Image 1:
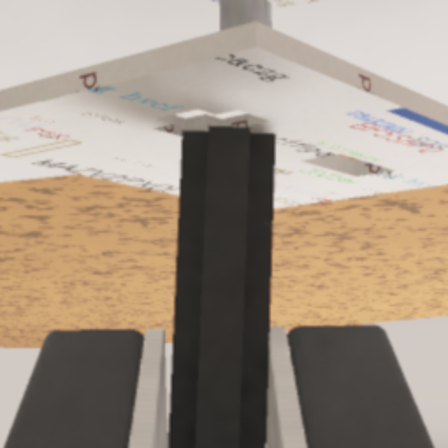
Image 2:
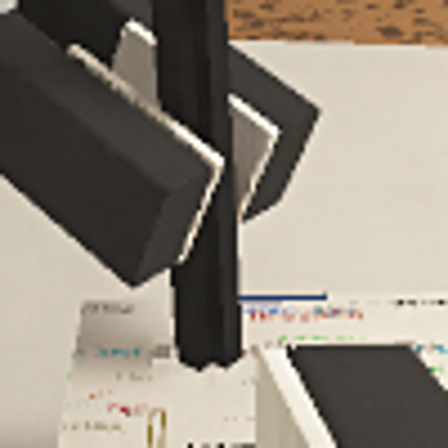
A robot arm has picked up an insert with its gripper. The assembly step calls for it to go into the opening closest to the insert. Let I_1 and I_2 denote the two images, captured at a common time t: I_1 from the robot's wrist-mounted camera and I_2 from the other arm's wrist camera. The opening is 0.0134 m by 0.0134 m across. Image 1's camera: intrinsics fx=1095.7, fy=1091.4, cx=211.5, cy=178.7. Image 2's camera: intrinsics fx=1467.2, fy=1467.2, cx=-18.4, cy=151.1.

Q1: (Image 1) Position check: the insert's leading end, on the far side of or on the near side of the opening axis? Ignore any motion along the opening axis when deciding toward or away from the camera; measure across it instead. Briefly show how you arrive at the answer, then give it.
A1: Image 1: tip at (228, 135), opening at (210, 124)
Image 2: tip at (209, 352), opening at (187, 354)
Let g be the gap along the axis, d the offset away from image 1's camera, and s the offset to the right in image 1
s ≈ 2.2 mm
In image 1 it looks 1.4 mm out along the axis: 0.97 g + 0.24 d = 1.4
In image 2 it looks 4.1 mm across the axis (right is positive): 0.76 d + 0.65 s = 4.1
Solving: g = 0.6 mm, d = 3.5 mm
Answer: far side
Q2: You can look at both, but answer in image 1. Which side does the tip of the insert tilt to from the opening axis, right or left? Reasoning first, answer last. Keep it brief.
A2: Tip at (228, 135)
30 mm back along its center line: (219, 374)
If it were straight, that would be at (233, 375)
The difference has a component of 13.9 px left
At about 8.2 px/mm, that's 13.9 / 8.2 = 1.7 mm
Its tail end leans asin(1.7 / 30) = 3° that way, so its tip points right
Answer: right
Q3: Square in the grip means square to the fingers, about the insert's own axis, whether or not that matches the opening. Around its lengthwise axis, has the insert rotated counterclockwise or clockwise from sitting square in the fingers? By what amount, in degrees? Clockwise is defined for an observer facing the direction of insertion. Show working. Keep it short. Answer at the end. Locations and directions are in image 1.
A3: Across its tip, its midline runs from (182, 133) to (275, 137)
Square in the fingers, that would run from (182, 133) to (275, 137)
So it's rolled about 0°
Answer: 0 degrees
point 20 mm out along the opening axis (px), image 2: (181, 258)
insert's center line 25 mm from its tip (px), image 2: (202, 235)
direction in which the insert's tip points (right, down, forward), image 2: [0.12, 0.89, 0.44]
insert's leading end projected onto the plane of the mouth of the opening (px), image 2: (209, 355)
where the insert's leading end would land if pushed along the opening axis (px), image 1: (228, 131)
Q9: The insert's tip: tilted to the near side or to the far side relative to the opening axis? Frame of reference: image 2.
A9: far side
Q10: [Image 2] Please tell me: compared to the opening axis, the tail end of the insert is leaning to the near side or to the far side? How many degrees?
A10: 4 degrees to the near side
